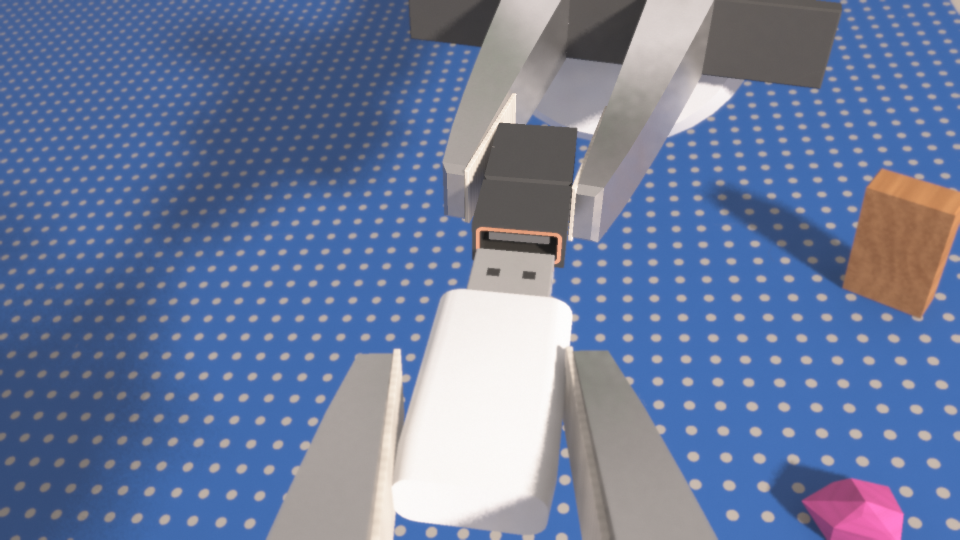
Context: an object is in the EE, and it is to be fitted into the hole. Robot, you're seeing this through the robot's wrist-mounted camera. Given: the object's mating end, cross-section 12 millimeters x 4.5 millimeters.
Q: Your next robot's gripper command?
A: It's lined up and straight, so push it straight in.

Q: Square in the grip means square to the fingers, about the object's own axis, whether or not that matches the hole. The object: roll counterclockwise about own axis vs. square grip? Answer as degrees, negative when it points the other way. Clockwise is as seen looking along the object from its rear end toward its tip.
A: 0

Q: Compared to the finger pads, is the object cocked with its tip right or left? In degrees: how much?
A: right, 10°

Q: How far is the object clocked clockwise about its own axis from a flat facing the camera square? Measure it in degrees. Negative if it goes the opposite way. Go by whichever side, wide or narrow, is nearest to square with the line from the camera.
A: -7

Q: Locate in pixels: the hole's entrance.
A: [518, 245]

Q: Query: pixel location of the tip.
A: [515, 262]

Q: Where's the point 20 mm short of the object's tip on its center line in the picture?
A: [498, 352]

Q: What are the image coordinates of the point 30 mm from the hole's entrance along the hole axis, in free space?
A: [493, 381]

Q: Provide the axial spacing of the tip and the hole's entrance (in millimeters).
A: 4 mm

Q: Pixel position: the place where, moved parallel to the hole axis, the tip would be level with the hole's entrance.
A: [518, 245]
